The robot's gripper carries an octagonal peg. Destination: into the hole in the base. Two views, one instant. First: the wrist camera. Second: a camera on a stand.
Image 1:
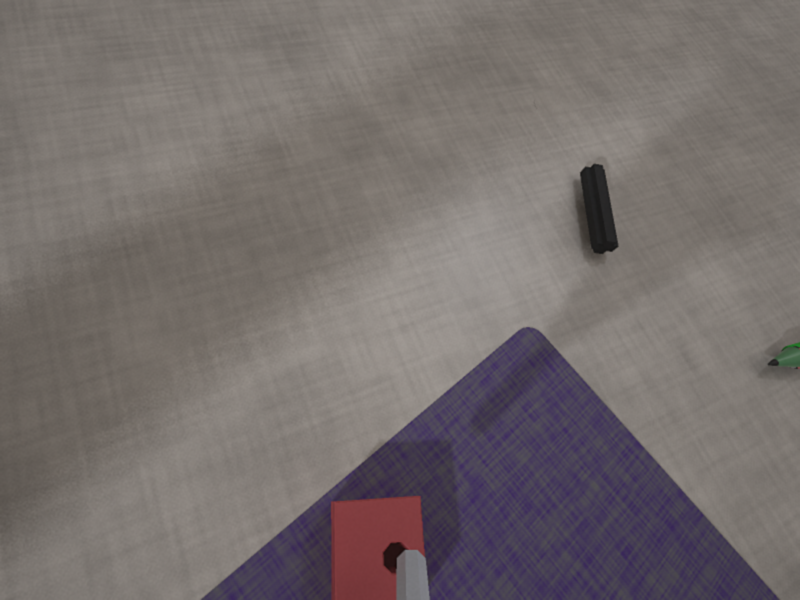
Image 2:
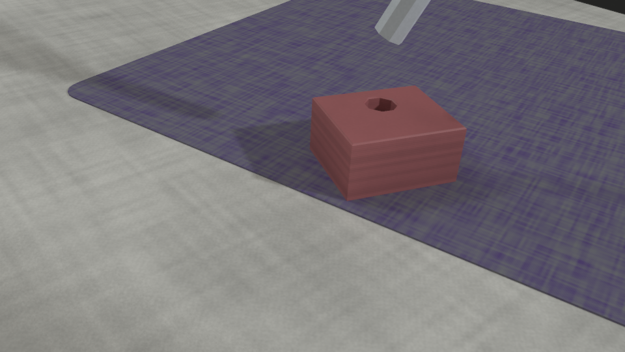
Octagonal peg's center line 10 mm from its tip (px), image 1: x=412, y=582
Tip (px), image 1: x=411, y=564
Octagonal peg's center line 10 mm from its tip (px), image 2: x=405, y=8
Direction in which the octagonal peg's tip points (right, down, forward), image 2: [-0.48, 0.70, 0.52]
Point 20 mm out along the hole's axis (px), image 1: x=408, y=564
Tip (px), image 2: x=388, y=35
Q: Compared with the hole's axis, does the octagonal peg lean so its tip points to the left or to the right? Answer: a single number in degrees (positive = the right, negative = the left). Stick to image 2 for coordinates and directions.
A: -26
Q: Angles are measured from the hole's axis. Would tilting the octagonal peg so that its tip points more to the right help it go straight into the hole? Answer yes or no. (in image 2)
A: yes
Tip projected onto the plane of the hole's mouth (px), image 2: x=380, y=103
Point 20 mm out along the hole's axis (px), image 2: x=387, y=46
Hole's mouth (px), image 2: x=381, y=103
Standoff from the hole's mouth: 24.0 mm
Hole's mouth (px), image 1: x=397, y=557
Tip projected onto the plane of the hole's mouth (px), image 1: x=396, y=556
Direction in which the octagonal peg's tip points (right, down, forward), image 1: [0.00, 0.00, 1.00]
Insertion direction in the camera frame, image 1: [-0.20, 0.39, 0.90]
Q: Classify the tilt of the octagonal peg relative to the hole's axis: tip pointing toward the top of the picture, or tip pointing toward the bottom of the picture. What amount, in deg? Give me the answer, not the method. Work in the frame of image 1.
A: 24° up
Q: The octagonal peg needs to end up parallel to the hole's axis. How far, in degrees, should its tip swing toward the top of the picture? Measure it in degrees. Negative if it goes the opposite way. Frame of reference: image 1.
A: -24
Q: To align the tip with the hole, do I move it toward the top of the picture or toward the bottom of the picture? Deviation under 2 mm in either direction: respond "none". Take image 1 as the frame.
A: none
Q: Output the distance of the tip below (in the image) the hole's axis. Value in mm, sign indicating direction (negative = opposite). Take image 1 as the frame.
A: -0.4
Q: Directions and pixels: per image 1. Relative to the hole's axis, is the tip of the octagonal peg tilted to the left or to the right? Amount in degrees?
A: 11° right
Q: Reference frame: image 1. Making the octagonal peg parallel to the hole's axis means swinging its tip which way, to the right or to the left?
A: Left
